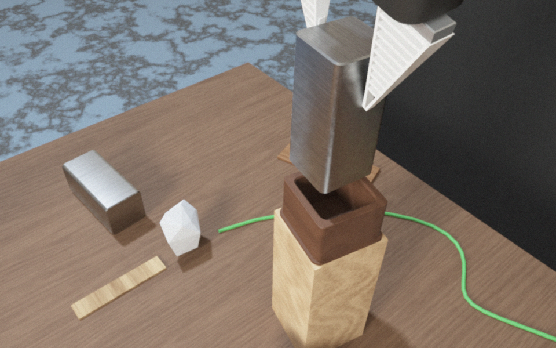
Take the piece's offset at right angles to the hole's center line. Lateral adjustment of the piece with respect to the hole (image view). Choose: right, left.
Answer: Right
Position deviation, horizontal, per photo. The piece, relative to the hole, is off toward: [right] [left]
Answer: Left
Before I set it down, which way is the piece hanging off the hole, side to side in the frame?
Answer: Left
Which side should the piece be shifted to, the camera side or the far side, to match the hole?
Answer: The camera side, 2.6 mm.
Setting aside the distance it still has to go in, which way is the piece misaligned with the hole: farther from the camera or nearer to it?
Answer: Farther
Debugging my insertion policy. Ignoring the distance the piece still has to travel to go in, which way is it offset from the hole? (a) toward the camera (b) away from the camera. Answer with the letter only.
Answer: b
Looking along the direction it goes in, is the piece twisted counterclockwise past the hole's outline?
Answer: Yes.
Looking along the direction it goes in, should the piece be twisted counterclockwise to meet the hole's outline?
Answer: No.
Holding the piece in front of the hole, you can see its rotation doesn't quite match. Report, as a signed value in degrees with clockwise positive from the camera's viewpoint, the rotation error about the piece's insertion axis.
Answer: -5 degrees
